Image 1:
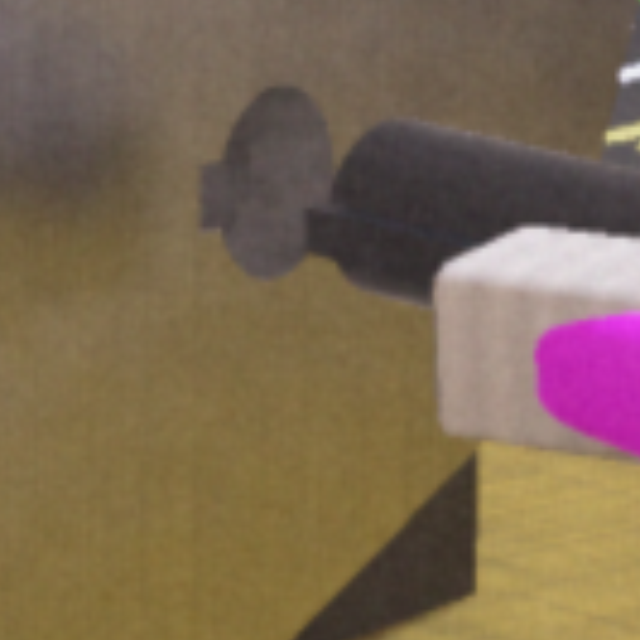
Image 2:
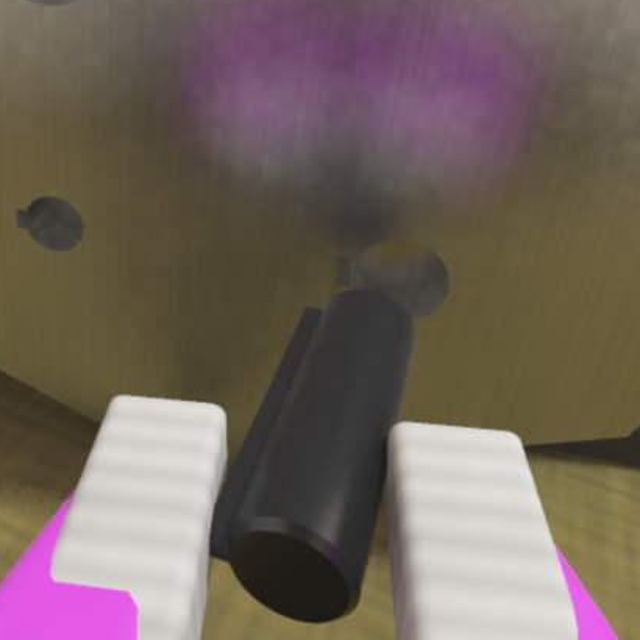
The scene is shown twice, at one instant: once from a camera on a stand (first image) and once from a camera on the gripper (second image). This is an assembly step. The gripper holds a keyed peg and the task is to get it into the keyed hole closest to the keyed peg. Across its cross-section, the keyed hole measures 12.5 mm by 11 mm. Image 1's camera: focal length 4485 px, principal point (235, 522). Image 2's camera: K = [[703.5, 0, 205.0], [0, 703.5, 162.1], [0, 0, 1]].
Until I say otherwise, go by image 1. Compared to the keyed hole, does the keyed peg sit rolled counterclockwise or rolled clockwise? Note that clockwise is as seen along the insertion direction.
Counterclockwise

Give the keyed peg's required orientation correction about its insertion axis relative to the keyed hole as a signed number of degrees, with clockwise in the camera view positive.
5°

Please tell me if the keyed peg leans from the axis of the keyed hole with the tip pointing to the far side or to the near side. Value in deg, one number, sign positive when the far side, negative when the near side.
10

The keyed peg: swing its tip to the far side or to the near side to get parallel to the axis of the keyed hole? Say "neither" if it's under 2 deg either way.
Near side

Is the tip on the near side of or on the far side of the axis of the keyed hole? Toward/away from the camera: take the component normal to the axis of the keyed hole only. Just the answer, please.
Near side

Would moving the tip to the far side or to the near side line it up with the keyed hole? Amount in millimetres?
Far side, 4 mm
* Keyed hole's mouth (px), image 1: (276, 182)
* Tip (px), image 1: (383, 204)
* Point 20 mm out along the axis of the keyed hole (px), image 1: (577, 225)
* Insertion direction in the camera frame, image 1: [-0.80, -0.16, 0.58]
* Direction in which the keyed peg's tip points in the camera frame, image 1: [-0.67, -0.22, 0.71]
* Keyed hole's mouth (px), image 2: (398, 282)
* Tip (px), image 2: (368, 326)
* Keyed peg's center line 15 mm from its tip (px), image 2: (334, 432)
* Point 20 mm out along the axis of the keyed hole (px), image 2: (408, 408)
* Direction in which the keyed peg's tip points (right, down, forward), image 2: [0.38, -0.40, 0.83]
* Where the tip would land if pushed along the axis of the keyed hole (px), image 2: (367, 273)
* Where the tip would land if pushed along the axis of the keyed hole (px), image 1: (238, 183)
